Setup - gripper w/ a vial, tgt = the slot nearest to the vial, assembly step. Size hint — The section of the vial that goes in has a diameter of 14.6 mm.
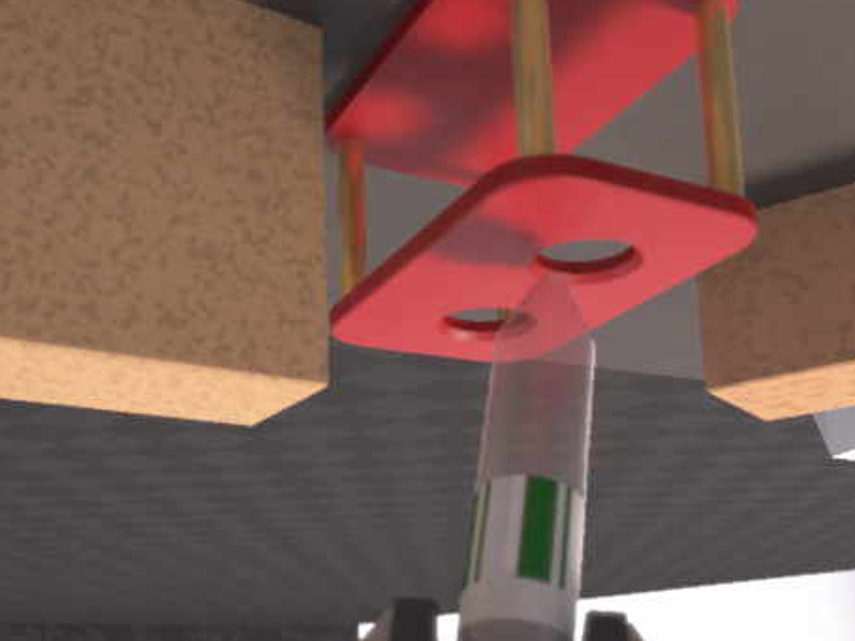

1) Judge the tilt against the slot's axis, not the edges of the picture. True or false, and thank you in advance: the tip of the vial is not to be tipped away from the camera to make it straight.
True

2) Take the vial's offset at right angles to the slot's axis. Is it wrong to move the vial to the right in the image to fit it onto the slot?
No

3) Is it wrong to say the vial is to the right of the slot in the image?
Yes

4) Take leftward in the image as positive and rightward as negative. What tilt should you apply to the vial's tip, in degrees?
6.3°

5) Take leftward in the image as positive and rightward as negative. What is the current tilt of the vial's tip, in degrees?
-6.3°

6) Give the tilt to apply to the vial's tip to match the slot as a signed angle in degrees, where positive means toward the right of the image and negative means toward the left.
-6.3°
